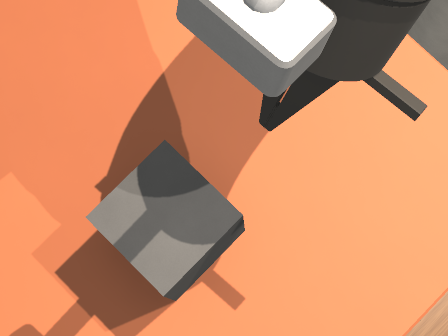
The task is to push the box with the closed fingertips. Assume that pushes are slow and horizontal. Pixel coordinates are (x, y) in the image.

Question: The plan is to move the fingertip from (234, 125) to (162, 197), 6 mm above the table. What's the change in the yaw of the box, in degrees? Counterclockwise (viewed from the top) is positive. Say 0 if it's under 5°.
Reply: 19
